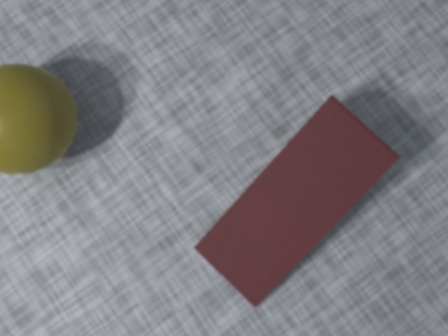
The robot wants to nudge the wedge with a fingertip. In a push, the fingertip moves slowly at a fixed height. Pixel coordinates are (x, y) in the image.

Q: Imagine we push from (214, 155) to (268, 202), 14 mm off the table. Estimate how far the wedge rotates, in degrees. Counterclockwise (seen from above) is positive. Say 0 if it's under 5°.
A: 19
